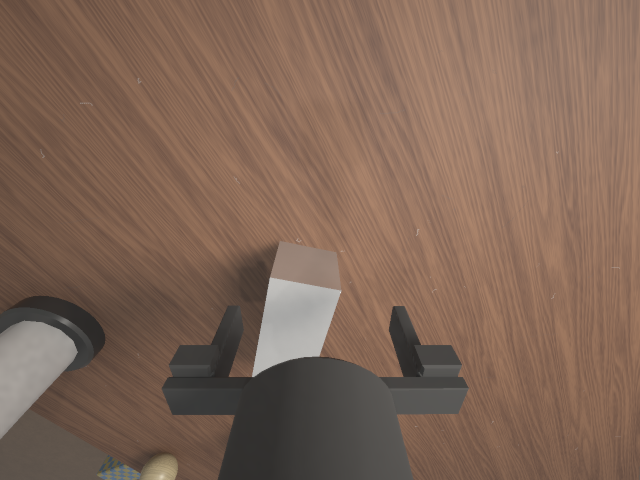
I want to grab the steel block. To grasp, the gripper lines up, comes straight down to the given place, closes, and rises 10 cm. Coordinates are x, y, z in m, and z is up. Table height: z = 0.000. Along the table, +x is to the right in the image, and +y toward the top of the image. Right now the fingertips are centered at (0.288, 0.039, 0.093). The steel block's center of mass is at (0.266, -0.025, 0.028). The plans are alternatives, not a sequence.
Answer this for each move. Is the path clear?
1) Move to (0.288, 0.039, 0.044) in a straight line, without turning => Yes.
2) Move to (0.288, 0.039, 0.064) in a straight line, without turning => Yes.
